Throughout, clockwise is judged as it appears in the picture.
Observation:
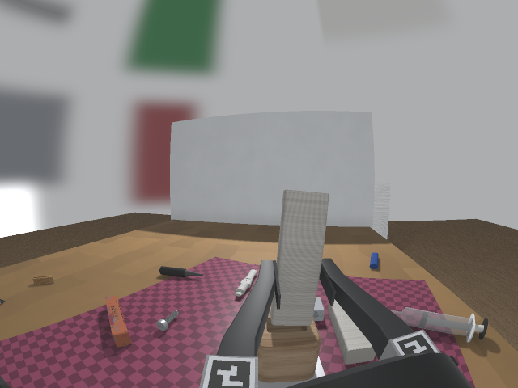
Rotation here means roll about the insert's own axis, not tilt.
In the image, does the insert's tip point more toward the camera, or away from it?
away

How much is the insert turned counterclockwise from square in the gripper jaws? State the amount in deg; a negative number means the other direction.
0
